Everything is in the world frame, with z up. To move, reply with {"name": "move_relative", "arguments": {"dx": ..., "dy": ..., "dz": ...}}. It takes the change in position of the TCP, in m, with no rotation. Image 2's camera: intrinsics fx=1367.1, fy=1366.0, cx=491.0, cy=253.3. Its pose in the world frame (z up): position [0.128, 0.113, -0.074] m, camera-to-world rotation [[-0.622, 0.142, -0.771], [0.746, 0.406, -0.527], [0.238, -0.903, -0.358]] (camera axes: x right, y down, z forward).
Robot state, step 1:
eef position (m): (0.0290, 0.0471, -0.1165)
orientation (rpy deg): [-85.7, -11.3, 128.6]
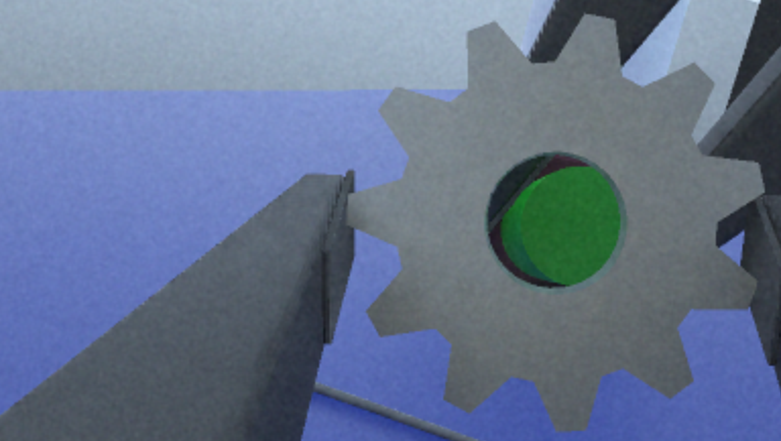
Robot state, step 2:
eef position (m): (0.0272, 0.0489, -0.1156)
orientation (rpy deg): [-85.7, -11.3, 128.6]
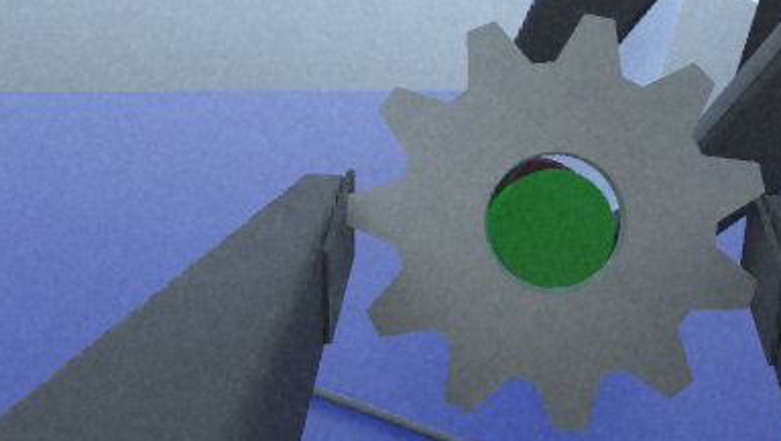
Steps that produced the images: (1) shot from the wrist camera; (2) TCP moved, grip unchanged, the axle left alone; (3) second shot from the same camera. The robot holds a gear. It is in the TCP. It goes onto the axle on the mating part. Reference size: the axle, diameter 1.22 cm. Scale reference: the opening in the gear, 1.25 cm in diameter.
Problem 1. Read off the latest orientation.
[-85.7, -11.3, 128.6]

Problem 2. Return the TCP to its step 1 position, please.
{"name": "move_relative", "arguments": {"dx": 0.0018, "dy": -0.0018, "dz": -0.0009}}

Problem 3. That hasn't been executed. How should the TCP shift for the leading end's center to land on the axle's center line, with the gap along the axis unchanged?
{"name": "move_relative", "arguments": {"dx": -0.0008, "dy": 0.0012, "dz": -0.0002}}
